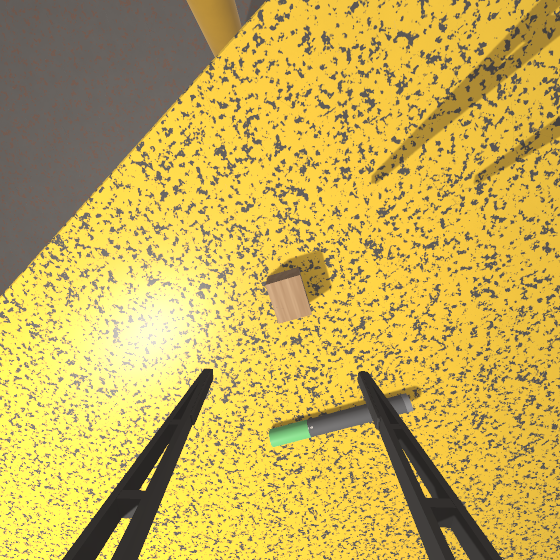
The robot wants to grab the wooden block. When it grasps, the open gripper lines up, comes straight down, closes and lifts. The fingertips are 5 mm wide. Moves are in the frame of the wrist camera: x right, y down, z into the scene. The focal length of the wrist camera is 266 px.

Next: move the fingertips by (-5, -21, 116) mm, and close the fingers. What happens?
It's held firmly, and lifts cleanly.

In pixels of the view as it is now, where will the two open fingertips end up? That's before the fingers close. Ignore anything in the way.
(240, 302) and (311, 302)

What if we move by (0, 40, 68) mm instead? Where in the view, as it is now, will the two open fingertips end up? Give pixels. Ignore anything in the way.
(238, 396) and (328, 398)

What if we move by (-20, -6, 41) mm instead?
(195, 337) and (301, 339)

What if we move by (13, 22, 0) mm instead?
(243, 426) and (388, 429)

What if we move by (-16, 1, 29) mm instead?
(197, 356) and (312, 358)

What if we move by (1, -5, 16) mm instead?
(223, 351) and (349, 353)

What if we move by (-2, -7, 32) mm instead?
(223, 339) and (335, 341)

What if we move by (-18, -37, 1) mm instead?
(172, 286) and (314, 287)

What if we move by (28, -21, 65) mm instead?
(279, 308) and (371, 309)
